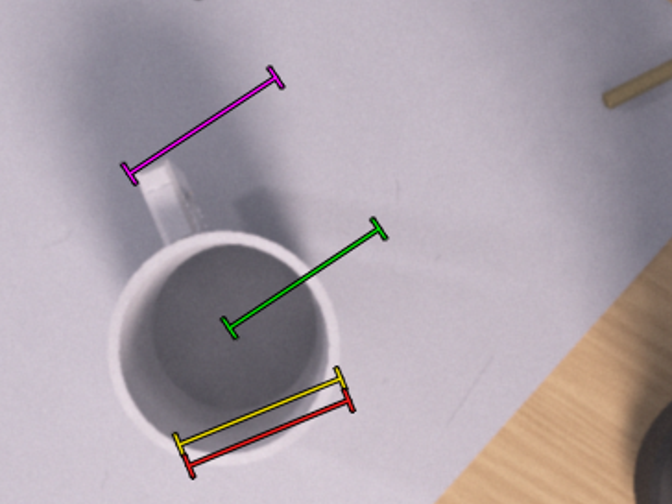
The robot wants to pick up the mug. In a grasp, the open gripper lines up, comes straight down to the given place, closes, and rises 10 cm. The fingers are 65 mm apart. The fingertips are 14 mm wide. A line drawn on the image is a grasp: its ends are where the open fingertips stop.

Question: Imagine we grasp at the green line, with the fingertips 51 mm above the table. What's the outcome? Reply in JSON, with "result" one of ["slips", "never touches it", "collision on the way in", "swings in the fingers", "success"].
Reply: {"result": "success"}
